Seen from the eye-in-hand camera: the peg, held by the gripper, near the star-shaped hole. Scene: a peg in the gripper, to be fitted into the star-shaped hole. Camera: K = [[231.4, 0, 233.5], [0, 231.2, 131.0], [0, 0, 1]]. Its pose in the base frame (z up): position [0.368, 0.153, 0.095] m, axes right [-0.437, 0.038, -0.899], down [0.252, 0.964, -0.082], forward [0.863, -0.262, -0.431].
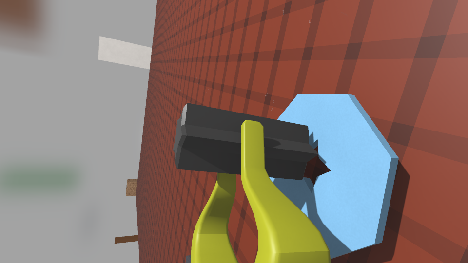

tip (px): [301, 152]
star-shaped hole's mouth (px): [308, 164]
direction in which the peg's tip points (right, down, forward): [0.92, 0.15, 0.35]
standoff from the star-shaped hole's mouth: 3 mm
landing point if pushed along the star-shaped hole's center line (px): [307, 152]
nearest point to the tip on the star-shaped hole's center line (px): [302, 164]
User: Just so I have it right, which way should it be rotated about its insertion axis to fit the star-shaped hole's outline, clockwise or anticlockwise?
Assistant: Clockwise
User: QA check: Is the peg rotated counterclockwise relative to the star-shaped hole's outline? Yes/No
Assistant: Yes
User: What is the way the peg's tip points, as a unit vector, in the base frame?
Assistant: [-0.06, 0.08, -0.99]
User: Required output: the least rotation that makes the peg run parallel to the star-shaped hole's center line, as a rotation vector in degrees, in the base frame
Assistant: [-5, -4, 0]
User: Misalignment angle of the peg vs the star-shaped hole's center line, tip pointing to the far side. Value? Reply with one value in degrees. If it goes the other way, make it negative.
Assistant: -4
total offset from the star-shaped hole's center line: 6 mm
